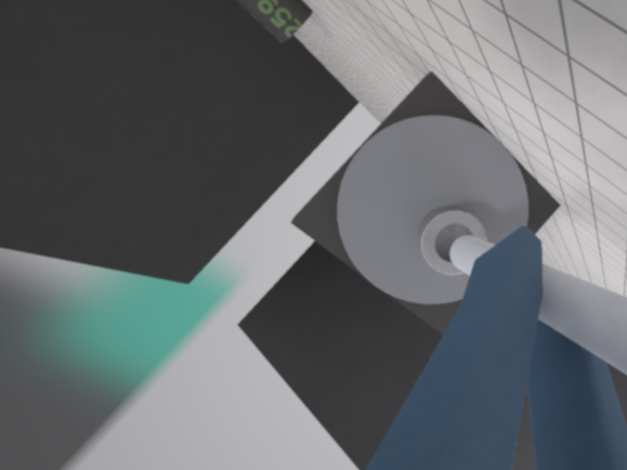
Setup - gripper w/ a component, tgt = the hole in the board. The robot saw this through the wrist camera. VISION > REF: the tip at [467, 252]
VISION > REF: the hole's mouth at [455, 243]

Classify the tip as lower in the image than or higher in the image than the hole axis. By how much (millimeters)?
Higher, 0.1 mm

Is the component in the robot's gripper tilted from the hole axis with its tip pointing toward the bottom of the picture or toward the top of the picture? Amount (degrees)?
Down, 4 degrees

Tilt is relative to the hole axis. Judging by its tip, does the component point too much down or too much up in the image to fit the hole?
down

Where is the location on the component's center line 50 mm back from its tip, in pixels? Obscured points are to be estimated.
[524, 281]

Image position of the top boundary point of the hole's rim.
[454, 223]

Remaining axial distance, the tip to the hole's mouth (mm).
16.4 mm

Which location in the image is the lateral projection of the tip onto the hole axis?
[464, 253]

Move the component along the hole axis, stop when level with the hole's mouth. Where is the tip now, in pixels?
[457, 242]
